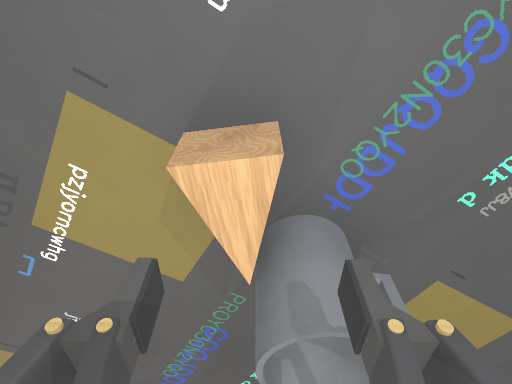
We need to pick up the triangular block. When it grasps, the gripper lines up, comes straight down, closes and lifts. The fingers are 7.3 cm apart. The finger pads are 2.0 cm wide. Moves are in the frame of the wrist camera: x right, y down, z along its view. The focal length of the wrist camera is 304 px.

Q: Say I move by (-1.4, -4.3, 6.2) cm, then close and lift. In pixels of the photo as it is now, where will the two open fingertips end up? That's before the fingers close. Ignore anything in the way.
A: (170, 176) and (289, 178)

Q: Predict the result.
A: It's held firmly, and lifts cleanly.

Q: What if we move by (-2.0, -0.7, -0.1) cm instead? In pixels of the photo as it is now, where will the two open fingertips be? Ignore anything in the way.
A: (111, 259) and (292, 260)

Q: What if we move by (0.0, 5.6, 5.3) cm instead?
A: (189, 346) and (315, 347)
